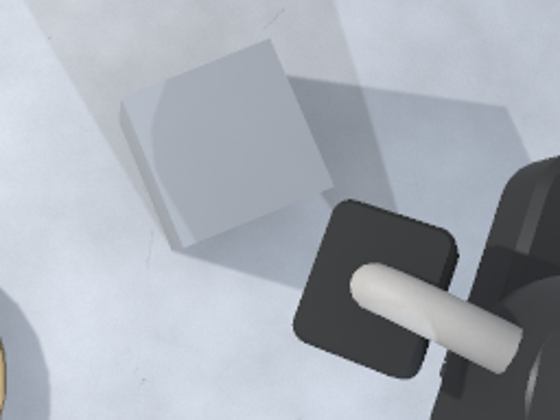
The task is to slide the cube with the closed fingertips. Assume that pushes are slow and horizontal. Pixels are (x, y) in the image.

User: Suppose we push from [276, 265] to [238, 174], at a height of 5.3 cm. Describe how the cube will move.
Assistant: It slides along with almost no turn.
